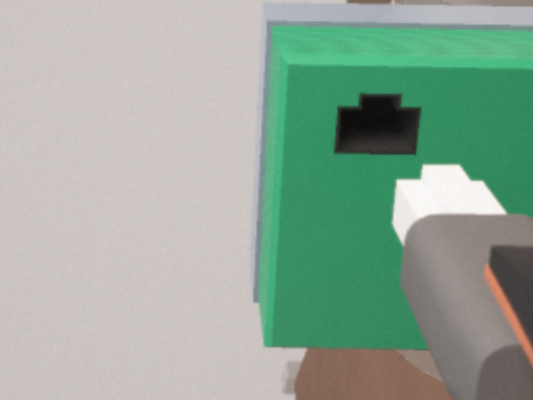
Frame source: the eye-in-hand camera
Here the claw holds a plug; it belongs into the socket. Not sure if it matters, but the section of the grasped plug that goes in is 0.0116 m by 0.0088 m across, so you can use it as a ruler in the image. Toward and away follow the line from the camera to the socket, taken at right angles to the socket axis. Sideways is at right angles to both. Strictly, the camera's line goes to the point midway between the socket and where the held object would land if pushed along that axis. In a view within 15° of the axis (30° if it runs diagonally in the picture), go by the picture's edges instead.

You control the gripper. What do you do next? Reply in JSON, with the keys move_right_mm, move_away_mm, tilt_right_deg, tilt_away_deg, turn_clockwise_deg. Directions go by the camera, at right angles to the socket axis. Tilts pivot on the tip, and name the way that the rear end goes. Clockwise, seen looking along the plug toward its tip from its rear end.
{"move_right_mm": -3.1, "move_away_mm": -1.9, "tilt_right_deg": -2, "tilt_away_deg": 1, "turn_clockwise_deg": 0}
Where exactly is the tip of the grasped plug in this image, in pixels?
(436, 201)
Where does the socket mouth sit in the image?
(377, 130)
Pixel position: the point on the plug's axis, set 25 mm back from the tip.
(497, 302)
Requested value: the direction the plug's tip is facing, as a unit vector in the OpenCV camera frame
[-0.01, -0.32, 0.95]
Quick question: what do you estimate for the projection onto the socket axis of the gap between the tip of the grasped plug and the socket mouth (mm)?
24.0 mm
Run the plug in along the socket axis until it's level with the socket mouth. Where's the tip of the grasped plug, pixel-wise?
(399, 131)
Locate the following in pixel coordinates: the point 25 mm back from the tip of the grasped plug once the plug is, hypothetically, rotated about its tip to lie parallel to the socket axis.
(492, 306)
